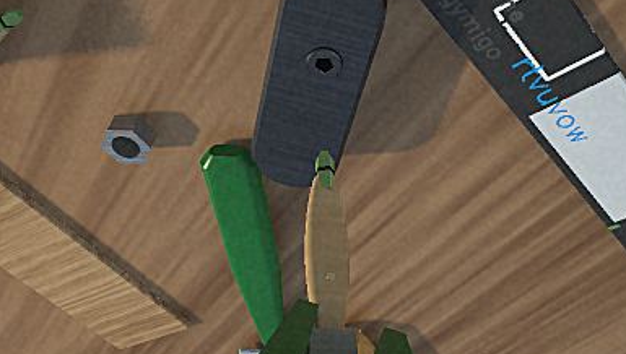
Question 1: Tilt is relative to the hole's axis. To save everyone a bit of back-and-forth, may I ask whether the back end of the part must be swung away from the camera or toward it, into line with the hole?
Toward
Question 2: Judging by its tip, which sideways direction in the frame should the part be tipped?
Right
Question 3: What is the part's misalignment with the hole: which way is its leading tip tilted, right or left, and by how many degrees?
Left, 11 degrees
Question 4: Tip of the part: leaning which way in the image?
Left
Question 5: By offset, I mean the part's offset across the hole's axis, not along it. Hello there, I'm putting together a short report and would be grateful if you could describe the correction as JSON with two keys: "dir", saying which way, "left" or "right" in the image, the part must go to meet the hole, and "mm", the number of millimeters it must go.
{"dir": "left", "mm": 4.3}
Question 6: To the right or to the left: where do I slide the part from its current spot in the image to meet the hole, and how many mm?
To the left, 4.3 mm
